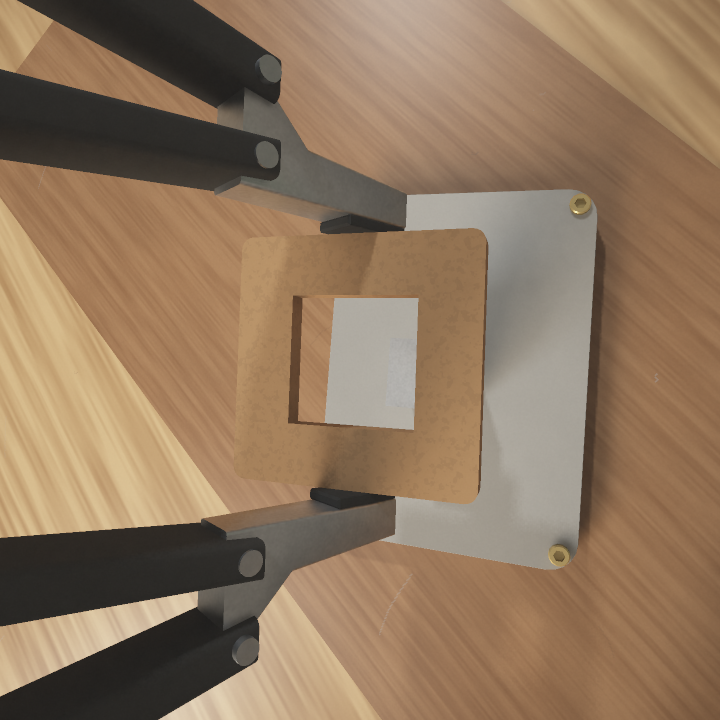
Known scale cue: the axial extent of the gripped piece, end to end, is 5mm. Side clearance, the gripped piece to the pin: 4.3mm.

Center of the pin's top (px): (421, 374)
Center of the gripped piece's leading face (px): (358, 361)
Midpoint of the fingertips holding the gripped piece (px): (385, 362)
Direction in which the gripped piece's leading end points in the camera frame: [0.31, 0.02, 0.95]
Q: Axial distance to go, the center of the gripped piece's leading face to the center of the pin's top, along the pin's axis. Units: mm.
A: Unclear when looking along the axis: roughly 34 to 50 mm. A look from the side would settle it.
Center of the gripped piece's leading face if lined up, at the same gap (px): (386, 369)
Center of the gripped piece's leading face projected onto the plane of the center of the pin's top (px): (399, 368)
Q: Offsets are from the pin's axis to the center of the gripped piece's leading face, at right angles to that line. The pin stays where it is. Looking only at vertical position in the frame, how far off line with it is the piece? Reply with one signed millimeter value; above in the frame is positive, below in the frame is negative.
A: +1.8 mm
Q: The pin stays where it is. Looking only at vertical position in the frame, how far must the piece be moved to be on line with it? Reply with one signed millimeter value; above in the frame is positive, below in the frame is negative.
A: -1.8 mm
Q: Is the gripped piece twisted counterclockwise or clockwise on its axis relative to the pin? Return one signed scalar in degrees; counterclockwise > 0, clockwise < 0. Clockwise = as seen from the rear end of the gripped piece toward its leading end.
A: 1.7
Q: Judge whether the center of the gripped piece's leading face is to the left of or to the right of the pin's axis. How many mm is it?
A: Left, 6.5 mm
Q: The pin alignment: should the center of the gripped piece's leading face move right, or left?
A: Right
